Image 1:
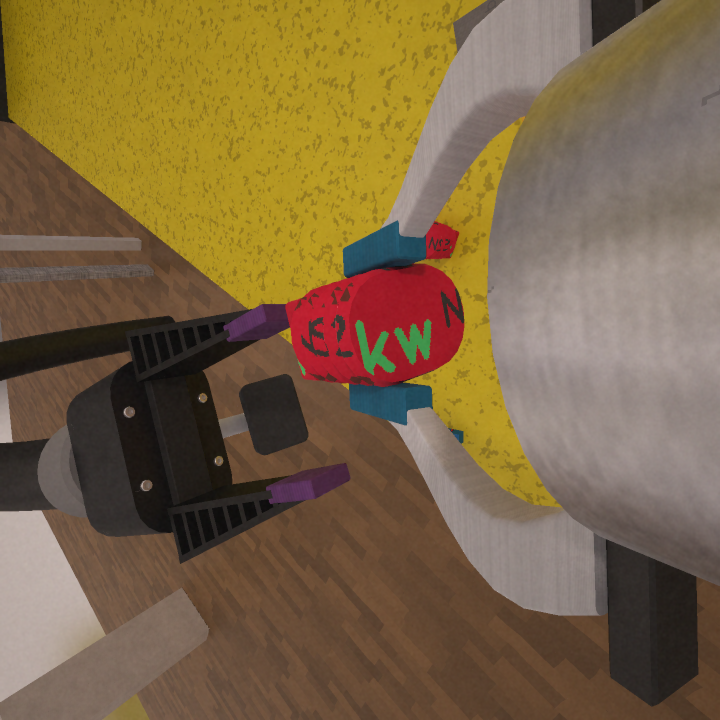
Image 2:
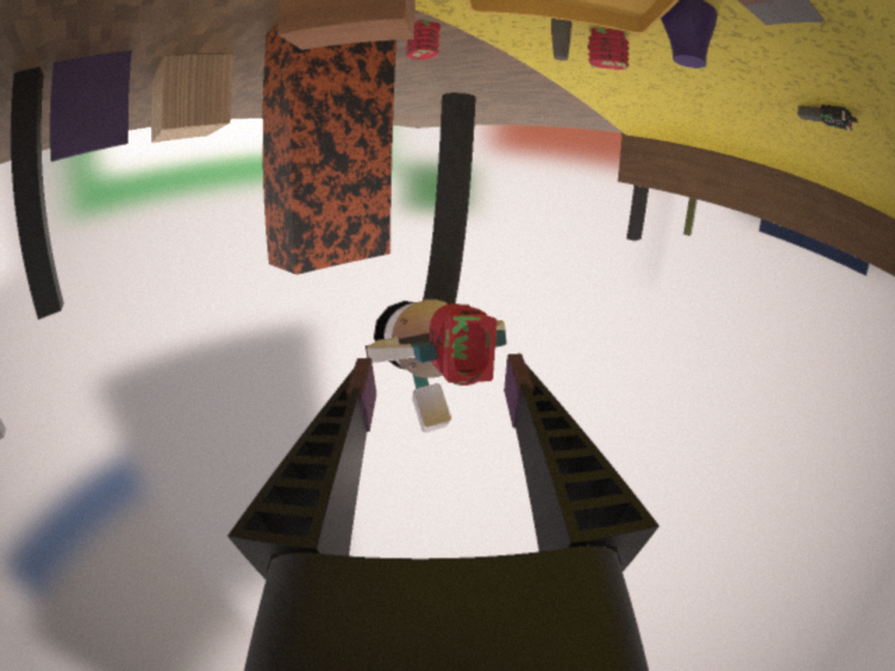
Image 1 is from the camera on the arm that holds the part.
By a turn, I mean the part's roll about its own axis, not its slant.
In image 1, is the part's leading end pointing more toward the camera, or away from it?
away
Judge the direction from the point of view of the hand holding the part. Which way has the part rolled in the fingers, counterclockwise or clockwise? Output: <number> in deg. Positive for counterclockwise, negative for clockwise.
10.9
